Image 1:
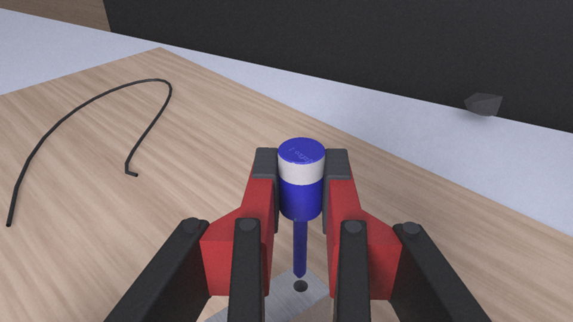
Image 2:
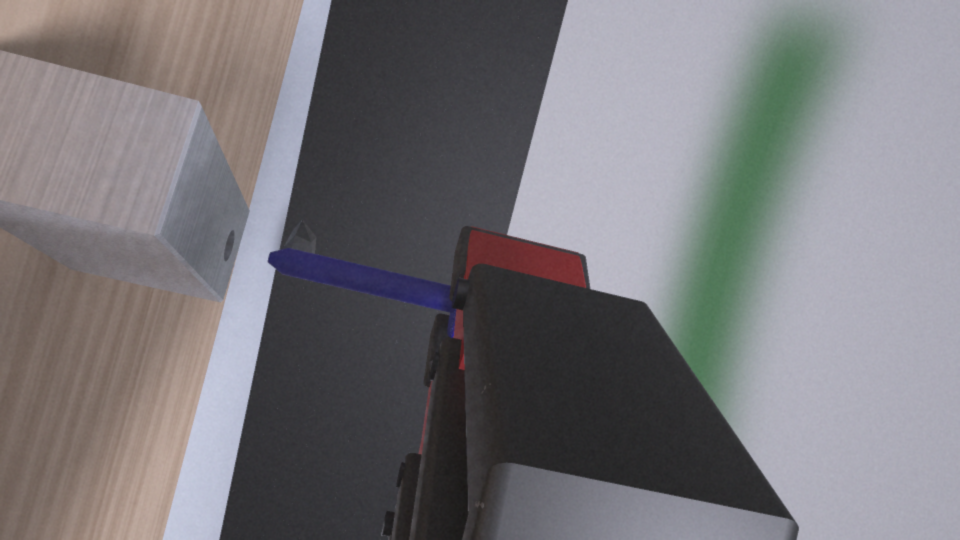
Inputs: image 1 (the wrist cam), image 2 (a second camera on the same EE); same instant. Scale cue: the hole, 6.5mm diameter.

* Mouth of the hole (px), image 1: [300, 286]
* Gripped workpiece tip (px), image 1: [299, 276]
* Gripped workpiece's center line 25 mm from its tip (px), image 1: [300, 234]
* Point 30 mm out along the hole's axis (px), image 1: [301, 237]
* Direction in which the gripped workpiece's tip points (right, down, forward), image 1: [0.01, 0.81, 0.59]
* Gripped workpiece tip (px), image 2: [269, 257]
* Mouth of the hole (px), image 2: [229, 245]
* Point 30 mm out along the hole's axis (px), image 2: [376, 279]
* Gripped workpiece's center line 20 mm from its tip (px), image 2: [367, 279]
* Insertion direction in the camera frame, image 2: [-0.97, -0.23, -0.13]
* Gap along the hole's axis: 8.4 mm
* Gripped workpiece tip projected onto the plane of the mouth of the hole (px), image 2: [227, 247]
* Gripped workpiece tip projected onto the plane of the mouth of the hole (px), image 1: [299, 288]
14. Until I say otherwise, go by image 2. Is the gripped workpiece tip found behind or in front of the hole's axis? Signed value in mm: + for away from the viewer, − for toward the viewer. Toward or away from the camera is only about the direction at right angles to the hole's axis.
-1.5
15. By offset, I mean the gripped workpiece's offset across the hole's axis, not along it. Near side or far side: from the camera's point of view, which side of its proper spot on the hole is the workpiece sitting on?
Near side
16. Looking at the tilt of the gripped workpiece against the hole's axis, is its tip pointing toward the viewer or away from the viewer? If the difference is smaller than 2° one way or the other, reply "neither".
neither
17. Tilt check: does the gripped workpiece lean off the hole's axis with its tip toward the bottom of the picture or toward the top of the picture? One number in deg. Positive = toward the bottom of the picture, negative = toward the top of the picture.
0
